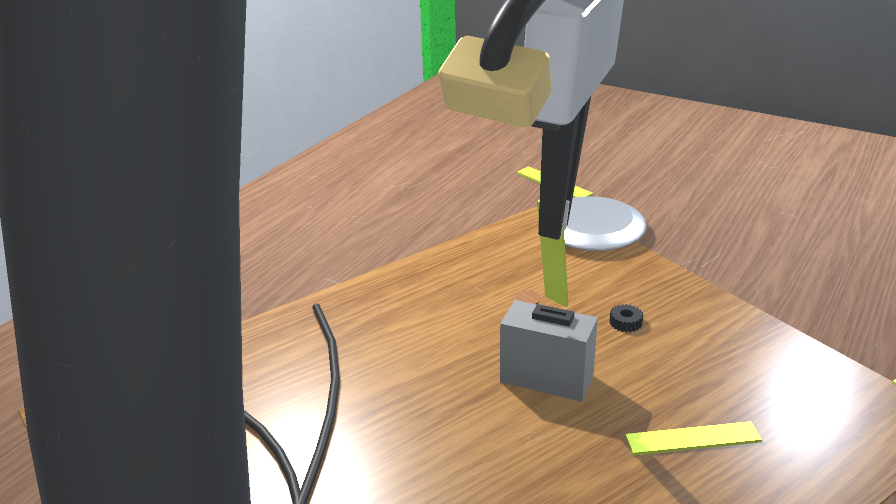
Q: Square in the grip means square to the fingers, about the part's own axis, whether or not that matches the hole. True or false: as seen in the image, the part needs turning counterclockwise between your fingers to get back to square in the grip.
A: True

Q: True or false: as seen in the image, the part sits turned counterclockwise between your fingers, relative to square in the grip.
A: False

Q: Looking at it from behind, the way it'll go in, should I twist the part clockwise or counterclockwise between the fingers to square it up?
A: counterclockwise

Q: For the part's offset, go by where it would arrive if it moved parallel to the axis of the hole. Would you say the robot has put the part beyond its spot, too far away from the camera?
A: No

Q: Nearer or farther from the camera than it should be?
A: nearer

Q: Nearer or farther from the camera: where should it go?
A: farther

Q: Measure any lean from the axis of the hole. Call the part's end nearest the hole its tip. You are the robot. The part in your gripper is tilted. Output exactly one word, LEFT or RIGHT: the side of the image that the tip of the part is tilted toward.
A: RIGHT

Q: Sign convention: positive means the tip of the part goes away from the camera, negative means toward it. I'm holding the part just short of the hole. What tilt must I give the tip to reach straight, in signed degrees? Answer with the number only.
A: -13.6

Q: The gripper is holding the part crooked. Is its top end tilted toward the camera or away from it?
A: toward

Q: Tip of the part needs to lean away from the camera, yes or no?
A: No

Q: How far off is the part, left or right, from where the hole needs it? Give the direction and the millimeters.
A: 2.2 mm right

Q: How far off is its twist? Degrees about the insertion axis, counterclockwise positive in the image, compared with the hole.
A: -20.2
